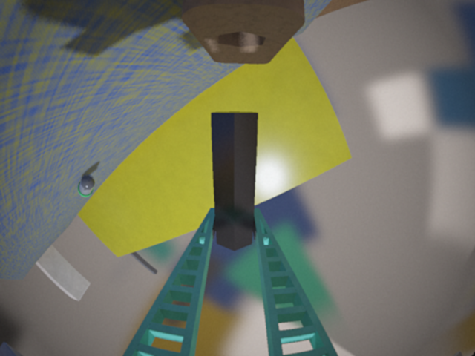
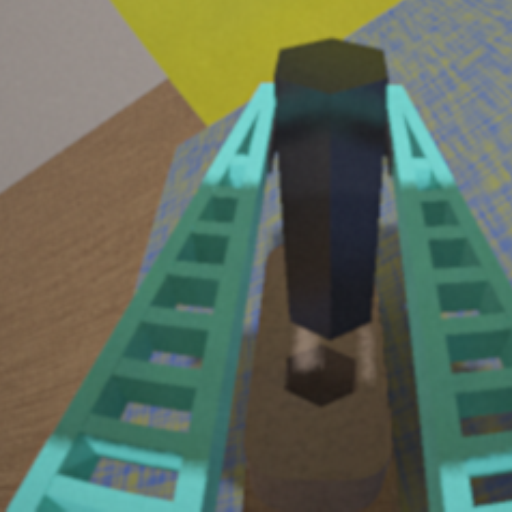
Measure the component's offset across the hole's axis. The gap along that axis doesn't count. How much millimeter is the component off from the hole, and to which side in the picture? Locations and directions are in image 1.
2 mm to the left
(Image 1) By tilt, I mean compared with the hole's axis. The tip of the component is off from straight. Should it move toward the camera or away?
toward
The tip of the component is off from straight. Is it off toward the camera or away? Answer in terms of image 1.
away
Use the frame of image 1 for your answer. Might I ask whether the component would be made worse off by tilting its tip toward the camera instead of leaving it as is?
No
